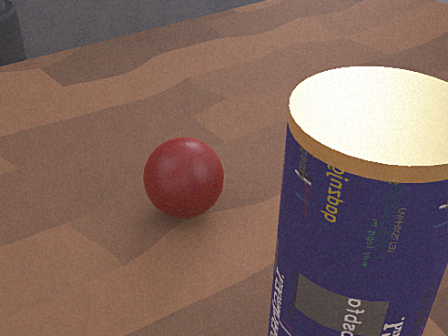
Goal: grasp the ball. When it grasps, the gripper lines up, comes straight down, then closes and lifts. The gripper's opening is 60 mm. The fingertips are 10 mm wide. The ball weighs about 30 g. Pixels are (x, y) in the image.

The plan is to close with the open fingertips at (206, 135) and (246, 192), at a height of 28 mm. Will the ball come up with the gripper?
No
